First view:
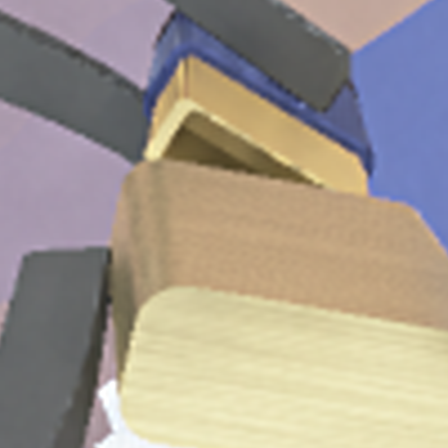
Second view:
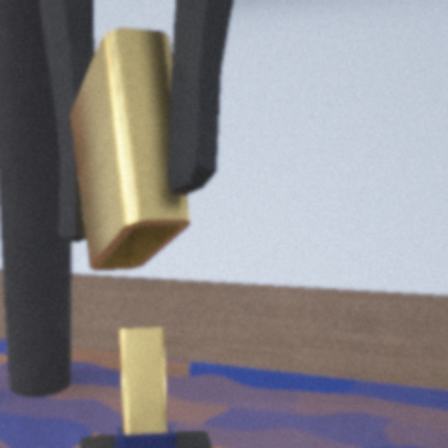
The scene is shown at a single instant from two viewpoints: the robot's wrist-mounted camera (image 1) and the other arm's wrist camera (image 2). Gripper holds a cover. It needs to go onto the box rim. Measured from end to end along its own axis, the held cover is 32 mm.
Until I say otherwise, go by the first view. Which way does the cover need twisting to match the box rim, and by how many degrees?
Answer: Clockwise, 19.4°
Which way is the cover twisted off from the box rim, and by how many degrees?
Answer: Counterclockwise, 19.4°
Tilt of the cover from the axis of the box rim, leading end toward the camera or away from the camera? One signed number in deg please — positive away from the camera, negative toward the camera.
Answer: 0.8
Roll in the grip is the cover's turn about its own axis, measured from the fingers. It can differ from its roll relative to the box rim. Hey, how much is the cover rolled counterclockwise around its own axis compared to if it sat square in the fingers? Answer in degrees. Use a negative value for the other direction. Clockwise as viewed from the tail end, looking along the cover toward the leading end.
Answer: -15.2
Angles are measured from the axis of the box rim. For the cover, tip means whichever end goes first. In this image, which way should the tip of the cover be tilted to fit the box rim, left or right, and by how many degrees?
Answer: Right, 6.5 degrees
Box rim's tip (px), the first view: (261, 187)
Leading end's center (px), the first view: (267, 242)
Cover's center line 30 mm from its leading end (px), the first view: (319, 378)
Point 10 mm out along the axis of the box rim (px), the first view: (262, 219)
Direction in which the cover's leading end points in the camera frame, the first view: [-0.07, -0.36, 0.93]
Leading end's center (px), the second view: (135, 249)
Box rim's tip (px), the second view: (140, 333)
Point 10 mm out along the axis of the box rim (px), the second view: (138, 281)
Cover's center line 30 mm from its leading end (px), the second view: (117, 93)
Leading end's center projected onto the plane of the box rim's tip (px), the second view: (139, 333)
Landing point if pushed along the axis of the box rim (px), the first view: (264, 187)
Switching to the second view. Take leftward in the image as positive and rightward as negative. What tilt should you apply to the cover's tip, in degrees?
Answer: 4.5°
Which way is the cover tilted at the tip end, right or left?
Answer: Right
